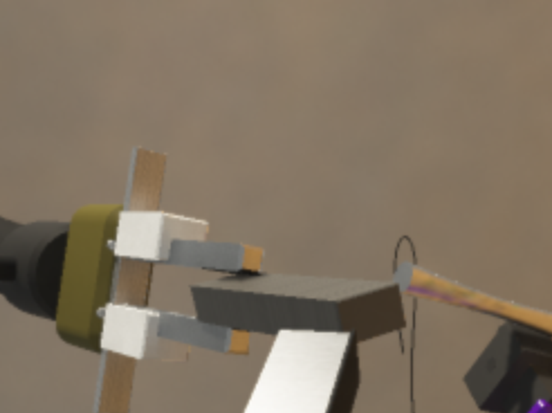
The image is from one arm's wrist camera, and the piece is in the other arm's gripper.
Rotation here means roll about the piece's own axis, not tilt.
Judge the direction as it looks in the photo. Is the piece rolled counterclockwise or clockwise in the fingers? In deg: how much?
counterclockwise, 22°
